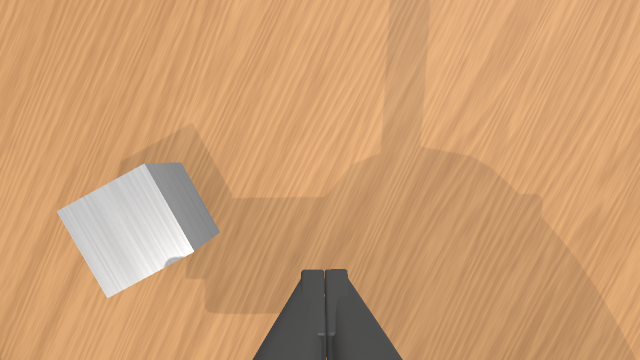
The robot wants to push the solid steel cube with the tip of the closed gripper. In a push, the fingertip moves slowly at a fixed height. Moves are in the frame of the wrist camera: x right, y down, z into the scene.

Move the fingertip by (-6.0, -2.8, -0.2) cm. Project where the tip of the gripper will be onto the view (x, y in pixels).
(151, 207)

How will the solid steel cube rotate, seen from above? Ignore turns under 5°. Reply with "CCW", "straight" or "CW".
CCW
